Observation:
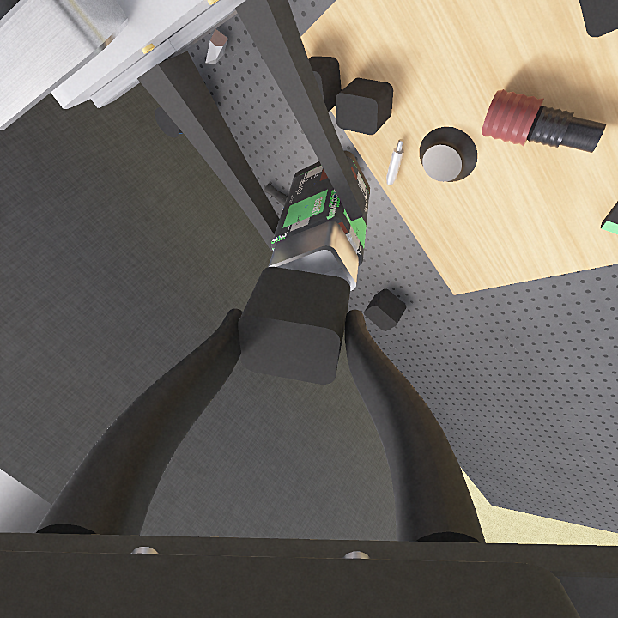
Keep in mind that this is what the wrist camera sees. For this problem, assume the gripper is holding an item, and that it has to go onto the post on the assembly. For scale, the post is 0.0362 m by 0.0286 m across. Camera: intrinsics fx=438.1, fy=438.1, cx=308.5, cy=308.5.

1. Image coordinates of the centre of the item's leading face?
(304, 300)
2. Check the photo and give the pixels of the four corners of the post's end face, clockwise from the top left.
(263, 268), (331, 243), (359, 288), (294, 308)
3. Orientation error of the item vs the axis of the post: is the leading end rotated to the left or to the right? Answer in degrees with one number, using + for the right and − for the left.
+3
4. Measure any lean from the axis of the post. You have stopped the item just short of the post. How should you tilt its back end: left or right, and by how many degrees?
Right, 3°
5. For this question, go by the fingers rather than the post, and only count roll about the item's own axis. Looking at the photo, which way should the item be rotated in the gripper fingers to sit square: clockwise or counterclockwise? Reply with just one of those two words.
counterclockwise
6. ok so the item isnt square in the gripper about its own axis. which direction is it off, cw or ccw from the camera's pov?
cw
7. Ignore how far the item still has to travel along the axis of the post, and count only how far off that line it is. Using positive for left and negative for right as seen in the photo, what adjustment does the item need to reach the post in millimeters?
-1.0 mm
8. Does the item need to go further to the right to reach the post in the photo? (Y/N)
Y
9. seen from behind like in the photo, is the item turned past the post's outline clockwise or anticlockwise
clockwise
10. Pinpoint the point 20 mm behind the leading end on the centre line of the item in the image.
(294, 329)
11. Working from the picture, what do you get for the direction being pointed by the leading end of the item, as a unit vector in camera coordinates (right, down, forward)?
[0.19, -0.64, 0.75]
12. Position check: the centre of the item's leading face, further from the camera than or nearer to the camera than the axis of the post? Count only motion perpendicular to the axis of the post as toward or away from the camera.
further
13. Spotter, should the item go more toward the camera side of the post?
Yes
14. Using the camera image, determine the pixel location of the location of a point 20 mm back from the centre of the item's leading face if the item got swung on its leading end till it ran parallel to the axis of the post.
(297, 332)
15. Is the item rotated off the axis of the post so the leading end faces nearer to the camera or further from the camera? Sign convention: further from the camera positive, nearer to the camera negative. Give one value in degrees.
+4
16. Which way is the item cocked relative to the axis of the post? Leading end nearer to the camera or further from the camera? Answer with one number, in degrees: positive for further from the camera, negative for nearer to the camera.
+4
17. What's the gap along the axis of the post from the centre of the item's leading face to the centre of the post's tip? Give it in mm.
13.4 mm
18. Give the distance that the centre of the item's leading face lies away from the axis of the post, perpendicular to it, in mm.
2.3 mm
